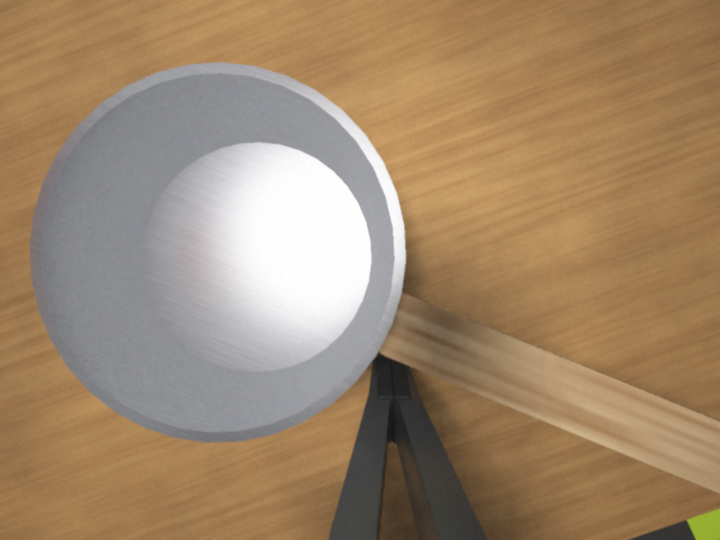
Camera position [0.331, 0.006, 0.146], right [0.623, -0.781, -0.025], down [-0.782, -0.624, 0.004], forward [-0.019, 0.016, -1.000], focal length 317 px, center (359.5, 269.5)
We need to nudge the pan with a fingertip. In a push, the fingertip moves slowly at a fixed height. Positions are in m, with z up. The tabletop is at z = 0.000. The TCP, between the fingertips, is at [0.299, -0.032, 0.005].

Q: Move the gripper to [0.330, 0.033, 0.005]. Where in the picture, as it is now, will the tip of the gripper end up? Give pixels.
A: [318, 232]

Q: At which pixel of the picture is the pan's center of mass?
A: [273, 267]

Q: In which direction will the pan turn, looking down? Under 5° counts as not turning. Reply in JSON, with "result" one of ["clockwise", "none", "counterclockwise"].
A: {"result": "counterclockwise"}
